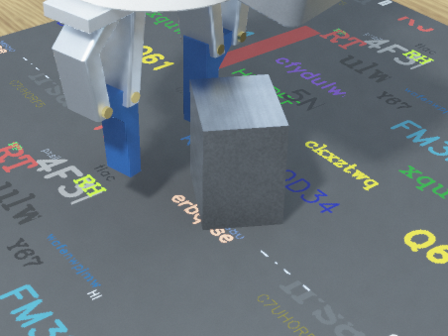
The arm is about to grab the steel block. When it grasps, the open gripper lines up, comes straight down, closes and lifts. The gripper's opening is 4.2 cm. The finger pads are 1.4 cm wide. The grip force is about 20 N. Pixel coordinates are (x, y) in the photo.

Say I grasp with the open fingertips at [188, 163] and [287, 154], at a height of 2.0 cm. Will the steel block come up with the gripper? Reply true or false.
true
